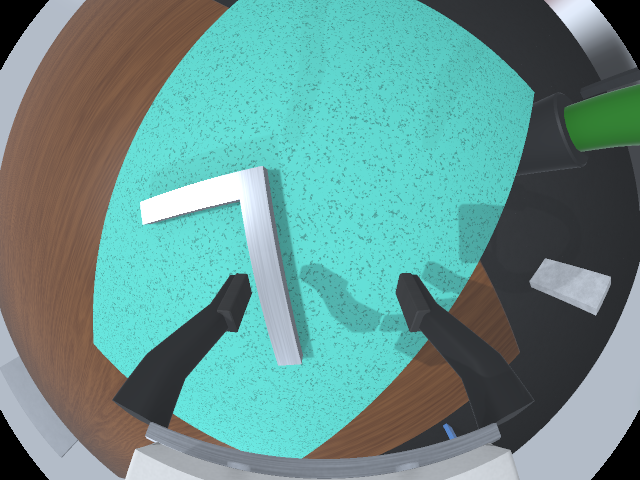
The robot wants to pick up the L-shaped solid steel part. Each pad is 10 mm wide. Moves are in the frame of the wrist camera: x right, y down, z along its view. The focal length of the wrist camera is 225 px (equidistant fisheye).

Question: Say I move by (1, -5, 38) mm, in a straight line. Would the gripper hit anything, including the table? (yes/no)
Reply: yes

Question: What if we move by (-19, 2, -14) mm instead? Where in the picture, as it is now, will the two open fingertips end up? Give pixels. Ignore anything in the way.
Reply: (203, 292) and (365, 296)

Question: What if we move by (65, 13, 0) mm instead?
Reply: (377, 308) and (489, 296)
